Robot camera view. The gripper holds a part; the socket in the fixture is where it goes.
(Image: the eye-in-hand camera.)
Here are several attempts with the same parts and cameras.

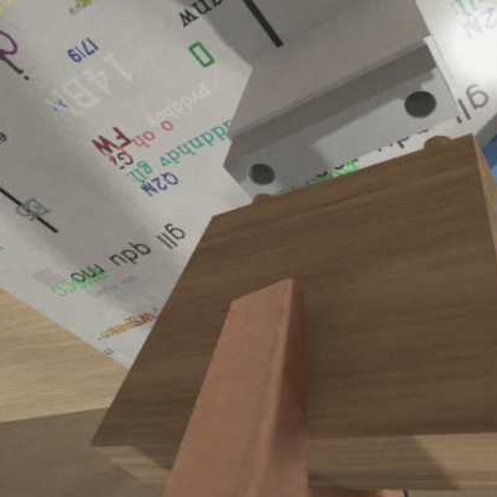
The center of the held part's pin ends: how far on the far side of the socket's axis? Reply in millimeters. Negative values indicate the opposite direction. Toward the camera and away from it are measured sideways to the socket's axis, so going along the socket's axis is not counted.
2

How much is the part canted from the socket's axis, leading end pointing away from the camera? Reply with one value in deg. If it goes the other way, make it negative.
0

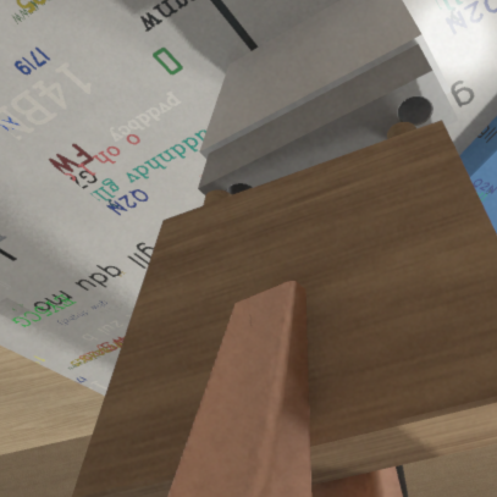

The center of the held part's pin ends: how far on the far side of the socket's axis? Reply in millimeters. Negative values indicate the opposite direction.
3

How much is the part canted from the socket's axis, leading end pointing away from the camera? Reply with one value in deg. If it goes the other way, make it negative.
-2

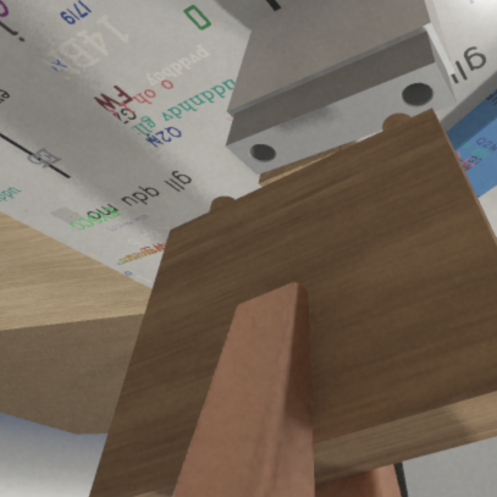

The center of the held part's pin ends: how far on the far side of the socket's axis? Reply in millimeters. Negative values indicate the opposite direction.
-2

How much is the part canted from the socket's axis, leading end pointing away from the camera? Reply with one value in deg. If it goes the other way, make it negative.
8

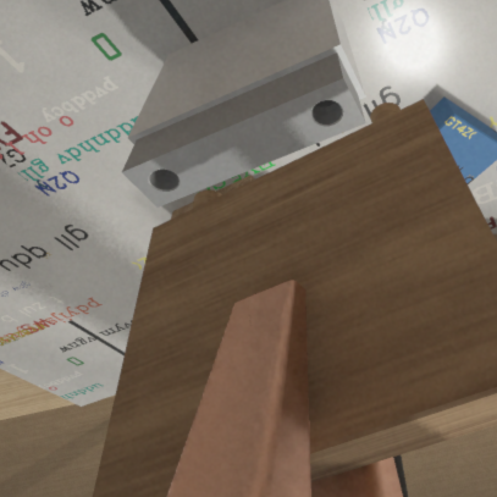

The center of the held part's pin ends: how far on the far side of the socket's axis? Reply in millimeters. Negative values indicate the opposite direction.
-6

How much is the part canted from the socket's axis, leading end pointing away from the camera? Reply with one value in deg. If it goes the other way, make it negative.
-4

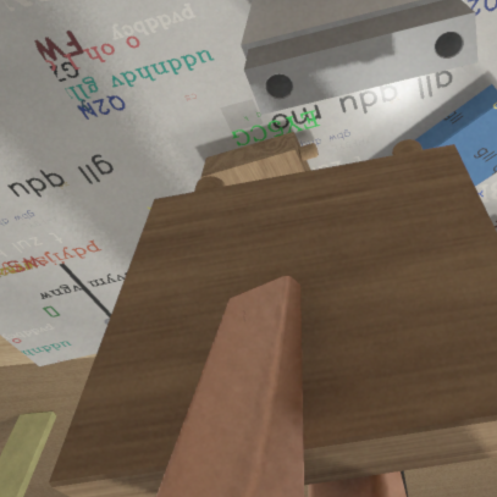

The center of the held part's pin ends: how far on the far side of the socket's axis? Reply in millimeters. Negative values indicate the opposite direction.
11

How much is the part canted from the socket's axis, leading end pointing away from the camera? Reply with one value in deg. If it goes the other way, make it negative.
-3

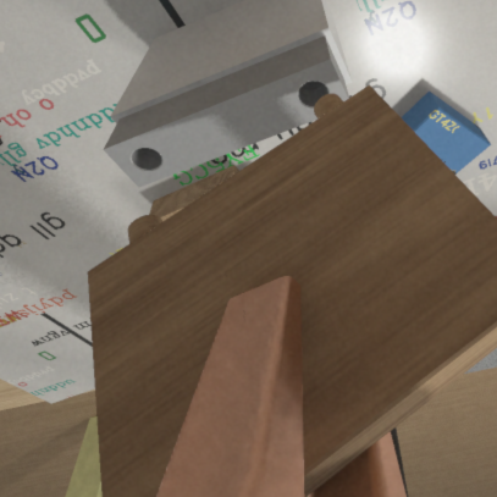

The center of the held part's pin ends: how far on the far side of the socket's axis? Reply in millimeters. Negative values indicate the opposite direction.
-2

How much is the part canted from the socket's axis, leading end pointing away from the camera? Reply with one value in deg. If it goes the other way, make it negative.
-1
